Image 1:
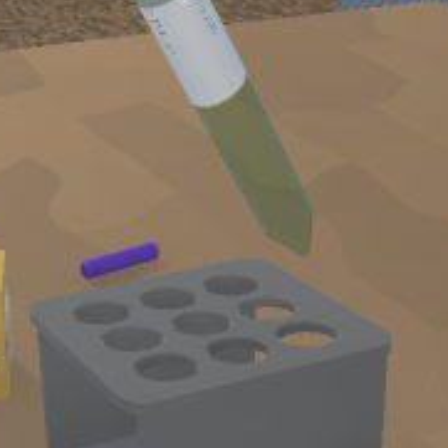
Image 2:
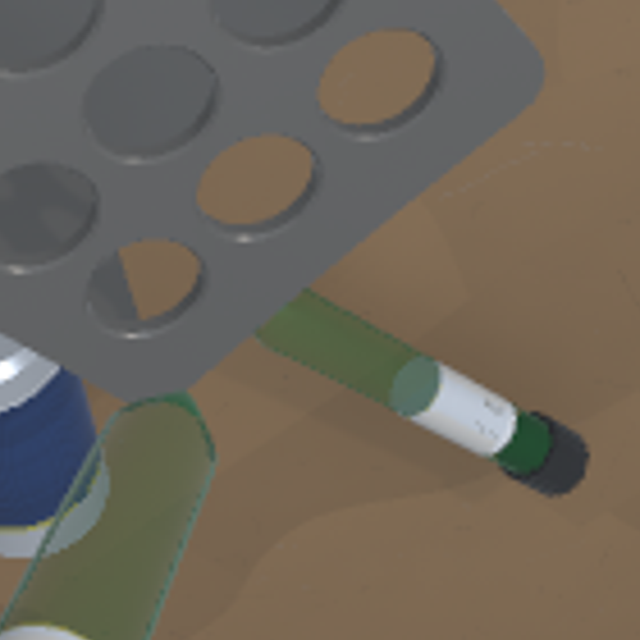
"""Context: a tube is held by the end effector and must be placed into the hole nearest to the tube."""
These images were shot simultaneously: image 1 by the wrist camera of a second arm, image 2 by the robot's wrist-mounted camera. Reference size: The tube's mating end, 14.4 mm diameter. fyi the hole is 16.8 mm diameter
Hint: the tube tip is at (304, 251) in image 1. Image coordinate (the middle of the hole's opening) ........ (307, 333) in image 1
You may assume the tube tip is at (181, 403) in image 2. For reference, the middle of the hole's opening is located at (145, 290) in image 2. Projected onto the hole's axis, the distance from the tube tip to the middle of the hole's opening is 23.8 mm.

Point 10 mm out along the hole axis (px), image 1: (308, 299)
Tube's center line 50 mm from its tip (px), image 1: (228, 106)
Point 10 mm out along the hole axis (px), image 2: (161, 337)
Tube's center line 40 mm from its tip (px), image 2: (96, 585)
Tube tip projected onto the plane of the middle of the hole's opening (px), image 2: (142, 283)
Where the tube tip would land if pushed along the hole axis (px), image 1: (302, 333)
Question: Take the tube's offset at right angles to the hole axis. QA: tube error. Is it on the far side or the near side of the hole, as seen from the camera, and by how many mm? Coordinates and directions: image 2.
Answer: Near side, 1 mm
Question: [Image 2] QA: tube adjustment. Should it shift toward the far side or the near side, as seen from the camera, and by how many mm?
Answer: Far side, 1 mm
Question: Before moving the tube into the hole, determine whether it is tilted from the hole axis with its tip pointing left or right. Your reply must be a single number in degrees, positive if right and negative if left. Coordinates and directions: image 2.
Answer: +21.2
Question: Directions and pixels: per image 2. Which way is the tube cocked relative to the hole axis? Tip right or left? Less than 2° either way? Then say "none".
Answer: Right
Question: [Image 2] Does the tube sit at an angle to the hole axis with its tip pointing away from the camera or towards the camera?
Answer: Away
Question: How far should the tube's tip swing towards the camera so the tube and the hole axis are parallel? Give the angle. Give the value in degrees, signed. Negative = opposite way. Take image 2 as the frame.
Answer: +24.3
